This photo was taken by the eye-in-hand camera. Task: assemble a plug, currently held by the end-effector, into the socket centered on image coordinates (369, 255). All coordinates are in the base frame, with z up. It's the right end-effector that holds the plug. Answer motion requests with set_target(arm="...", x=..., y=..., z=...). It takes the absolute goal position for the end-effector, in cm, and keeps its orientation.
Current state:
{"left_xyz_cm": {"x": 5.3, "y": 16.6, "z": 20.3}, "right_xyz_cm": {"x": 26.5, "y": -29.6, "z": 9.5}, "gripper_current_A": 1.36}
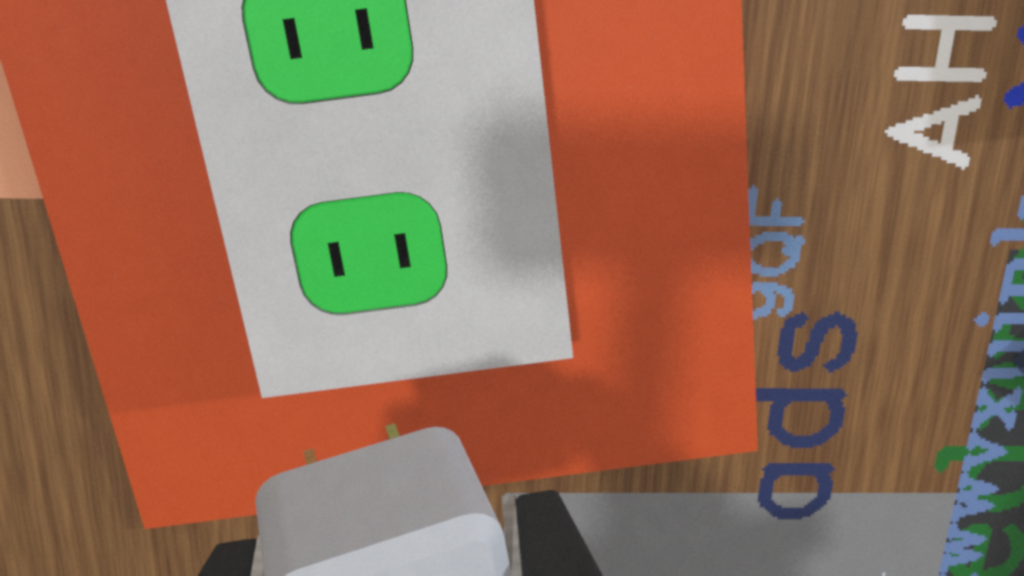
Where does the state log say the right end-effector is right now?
{"x": 26.5, "y": -29.6, "z": 9.5}
